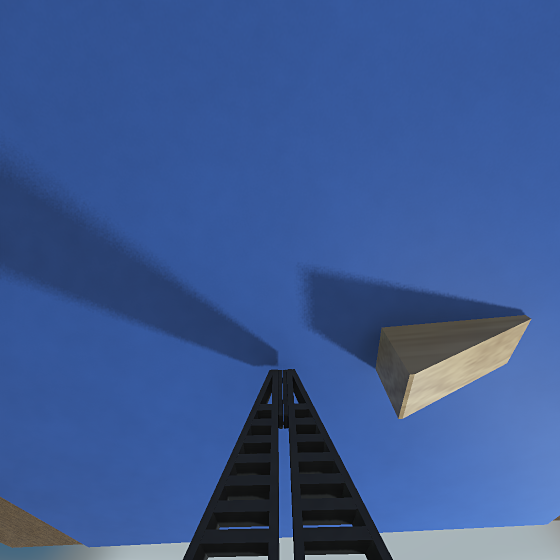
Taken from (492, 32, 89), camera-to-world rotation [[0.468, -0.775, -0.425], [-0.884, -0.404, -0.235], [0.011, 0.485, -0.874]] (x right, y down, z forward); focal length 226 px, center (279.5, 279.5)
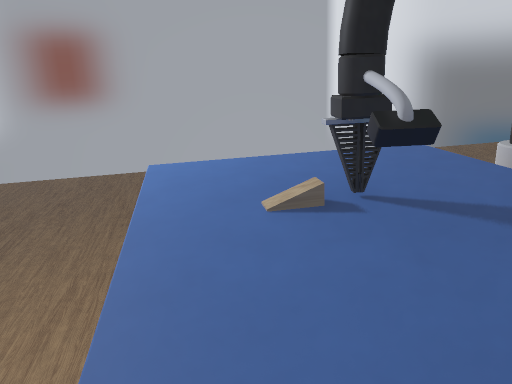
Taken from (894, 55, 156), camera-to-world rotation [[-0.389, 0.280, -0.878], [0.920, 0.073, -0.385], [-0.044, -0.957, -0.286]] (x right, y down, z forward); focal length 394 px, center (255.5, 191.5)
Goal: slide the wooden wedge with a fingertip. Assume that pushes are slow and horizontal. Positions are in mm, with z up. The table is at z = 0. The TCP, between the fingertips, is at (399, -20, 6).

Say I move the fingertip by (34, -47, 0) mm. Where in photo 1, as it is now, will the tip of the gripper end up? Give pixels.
(390, 364)

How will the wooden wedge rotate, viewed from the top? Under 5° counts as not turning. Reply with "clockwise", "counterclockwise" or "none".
none

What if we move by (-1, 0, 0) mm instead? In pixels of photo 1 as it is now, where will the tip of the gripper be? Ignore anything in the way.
(281, 377)
